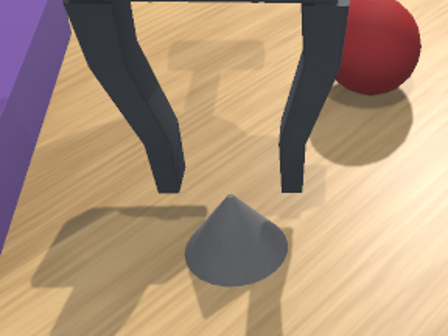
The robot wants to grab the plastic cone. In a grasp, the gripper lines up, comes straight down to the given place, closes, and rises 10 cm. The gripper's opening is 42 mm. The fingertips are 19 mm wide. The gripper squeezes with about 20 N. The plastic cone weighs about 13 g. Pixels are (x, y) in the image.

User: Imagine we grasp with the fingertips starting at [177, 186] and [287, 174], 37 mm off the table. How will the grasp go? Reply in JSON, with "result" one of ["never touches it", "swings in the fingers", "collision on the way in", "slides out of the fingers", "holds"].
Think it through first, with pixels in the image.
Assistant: Way in: clear.
Between the pads: nothing. They close 8 mm short of it.
Answer: {"result": "never touches it"}
